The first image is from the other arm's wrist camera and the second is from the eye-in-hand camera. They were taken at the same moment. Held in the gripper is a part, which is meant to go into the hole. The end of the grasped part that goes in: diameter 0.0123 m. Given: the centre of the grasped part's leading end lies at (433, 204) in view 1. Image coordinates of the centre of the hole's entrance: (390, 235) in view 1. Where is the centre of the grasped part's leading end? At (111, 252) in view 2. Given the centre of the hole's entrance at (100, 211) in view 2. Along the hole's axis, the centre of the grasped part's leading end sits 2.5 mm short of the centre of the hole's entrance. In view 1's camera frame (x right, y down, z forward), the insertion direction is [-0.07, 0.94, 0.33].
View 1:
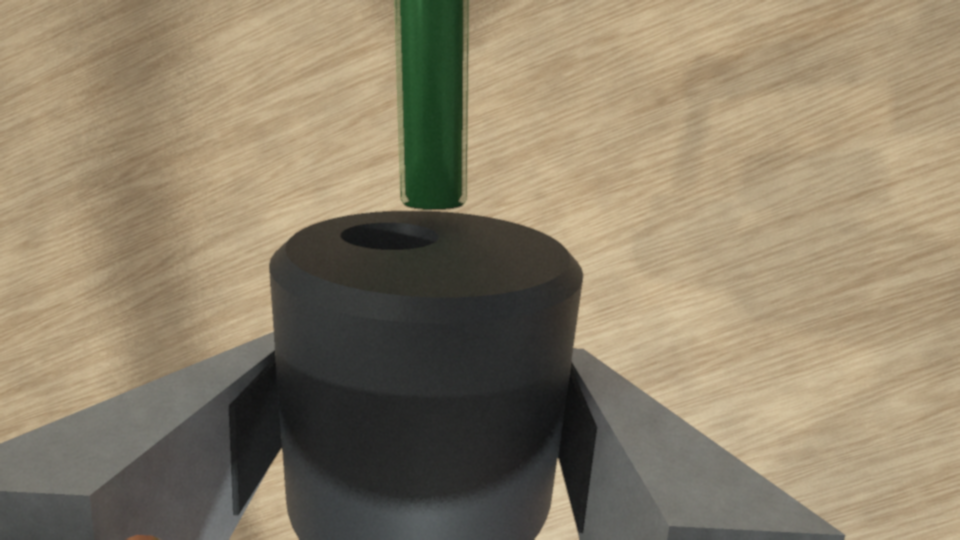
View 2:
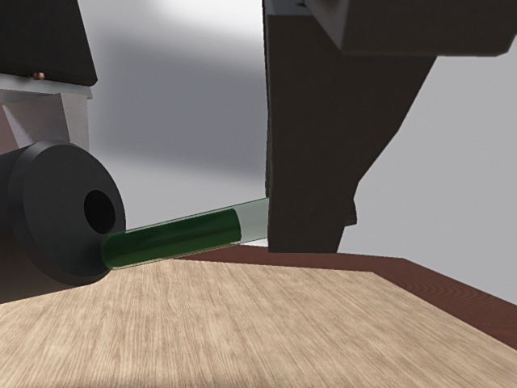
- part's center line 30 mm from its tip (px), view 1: (432, 26)
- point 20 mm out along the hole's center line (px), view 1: (391, 105)
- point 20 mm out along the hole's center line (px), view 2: (152, 198)
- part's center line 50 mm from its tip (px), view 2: (255, 220)
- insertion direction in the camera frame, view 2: [-0.95, 0.24, 0.20]
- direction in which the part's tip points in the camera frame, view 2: [-0.96, 0.23, 0.14]
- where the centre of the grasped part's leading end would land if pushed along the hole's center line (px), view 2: (104, 254)
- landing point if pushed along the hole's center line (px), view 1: (433, 217)
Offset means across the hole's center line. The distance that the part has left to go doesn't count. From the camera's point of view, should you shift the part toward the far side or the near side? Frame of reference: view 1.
The near side
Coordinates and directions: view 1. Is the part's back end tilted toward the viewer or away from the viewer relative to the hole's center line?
away
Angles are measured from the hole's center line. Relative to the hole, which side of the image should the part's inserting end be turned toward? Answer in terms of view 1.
Left
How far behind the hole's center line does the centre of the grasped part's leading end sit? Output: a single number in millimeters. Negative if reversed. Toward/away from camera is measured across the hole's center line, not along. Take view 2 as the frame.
-3.2
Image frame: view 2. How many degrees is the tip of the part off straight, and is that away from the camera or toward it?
3°, toward the camera
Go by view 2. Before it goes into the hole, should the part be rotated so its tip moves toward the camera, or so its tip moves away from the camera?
It should be rotated so its tip moves away from the camera.
